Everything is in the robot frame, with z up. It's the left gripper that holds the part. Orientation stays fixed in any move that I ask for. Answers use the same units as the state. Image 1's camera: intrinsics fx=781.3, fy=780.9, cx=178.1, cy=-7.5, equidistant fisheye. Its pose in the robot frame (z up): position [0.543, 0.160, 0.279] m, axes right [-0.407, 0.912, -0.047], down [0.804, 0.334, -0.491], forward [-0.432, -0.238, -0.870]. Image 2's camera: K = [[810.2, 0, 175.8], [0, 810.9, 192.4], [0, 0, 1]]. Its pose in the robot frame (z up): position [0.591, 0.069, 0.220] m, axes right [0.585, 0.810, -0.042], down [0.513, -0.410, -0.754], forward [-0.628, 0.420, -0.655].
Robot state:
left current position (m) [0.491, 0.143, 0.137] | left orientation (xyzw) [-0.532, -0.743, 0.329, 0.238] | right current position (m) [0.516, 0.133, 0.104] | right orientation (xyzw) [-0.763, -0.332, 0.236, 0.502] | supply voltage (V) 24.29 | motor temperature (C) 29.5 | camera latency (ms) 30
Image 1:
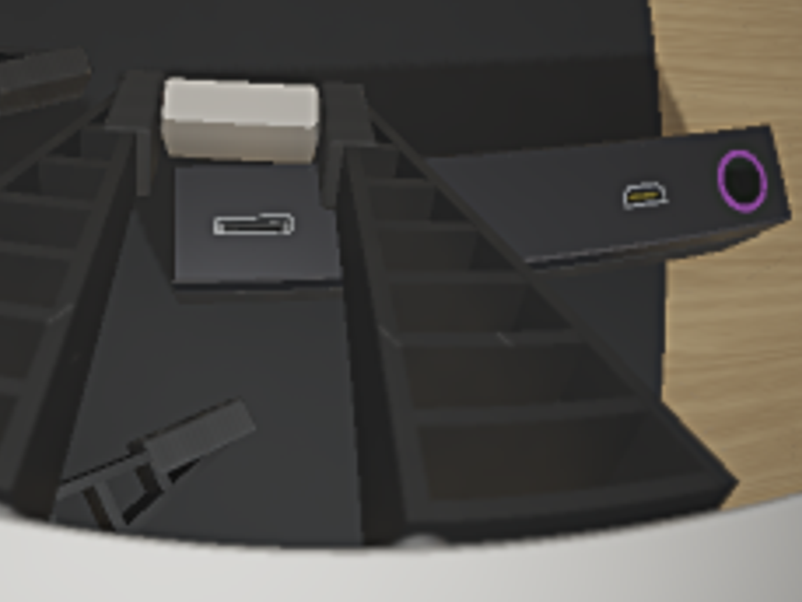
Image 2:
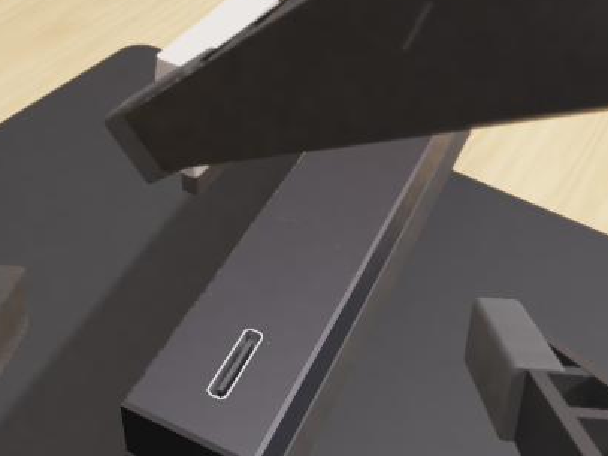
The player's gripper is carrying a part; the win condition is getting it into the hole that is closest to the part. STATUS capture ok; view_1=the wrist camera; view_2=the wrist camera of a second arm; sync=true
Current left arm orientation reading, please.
[-0.532, -0.743, 0.329, 0.238]
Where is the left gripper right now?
[0.491, 0.143, 0.137]
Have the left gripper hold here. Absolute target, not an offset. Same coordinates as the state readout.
[0.491, 0.143, 0.137]
